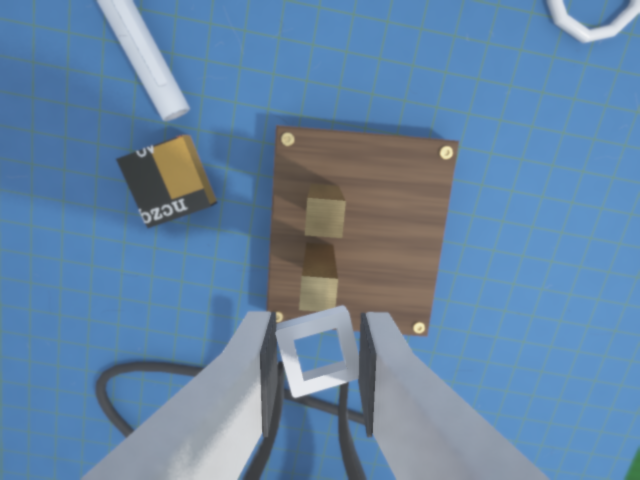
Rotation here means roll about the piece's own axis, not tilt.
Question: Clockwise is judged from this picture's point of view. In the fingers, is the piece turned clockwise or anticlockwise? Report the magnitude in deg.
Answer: anticlockwise, 14 deg

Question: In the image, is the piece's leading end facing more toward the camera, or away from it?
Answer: away
